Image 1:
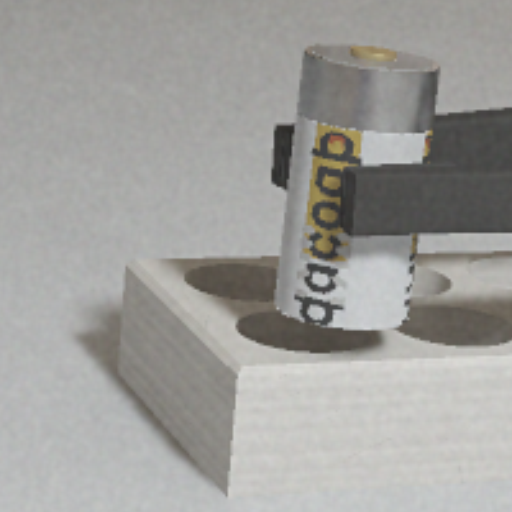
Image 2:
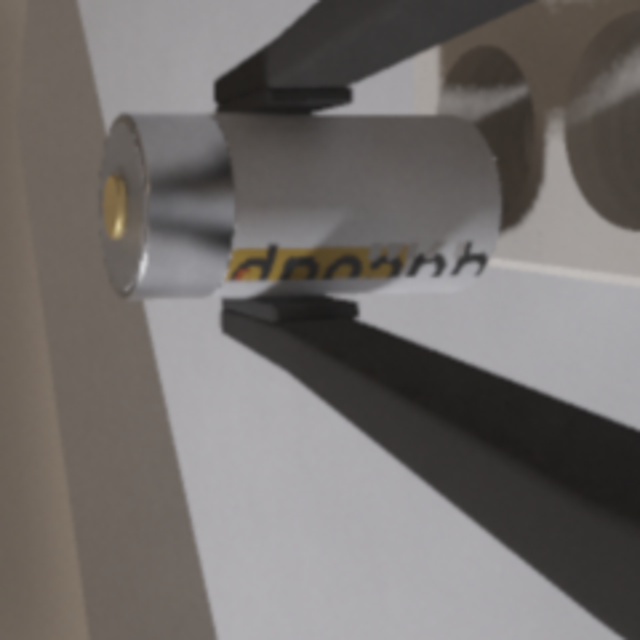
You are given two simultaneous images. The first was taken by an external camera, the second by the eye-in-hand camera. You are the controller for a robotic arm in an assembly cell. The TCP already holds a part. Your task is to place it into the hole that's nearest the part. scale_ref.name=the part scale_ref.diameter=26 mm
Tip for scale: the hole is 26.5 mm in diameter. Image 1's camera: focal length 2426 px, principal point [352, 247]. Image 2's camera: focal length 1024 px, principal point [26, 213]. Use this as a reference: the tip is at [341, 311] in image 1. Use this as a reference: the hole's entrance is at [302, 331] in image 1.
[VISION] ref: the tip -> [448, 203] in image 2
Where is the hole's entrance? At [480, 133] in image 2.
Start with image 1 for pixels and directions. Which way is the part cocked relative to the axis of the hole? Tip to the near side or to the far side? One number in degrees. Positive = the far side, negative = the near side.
-2
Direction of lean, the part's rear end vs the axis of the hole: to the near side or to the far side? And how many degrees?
2 degrees to the far side
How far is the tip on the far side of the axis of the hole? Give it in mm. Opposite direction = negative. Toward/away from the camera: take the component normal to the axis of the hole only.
-8.2
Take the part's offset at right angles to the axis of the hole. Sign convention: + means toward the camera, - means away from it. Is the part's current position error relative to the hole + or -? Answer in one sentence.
The error is +.
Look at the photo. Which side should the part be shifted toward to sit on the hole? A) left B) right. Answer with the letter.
A
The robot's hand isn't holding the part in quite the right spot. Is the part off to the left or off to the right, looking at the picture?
It's off to the right.
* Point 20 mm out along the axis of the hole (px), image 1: [311, 233]
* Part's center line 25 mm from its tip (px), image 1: [356, 185]
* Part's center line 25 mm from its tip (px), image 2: [288, 204]
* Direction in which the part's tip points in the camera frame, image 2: [0.99, -0.01, 0.17]
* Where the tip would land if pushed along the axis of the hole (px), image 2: [493, 201]
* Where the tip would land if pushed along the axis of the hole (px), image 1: [337, 347]
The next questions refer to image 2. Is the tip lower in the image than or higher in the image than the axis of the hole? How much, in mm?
10.3 mm lower
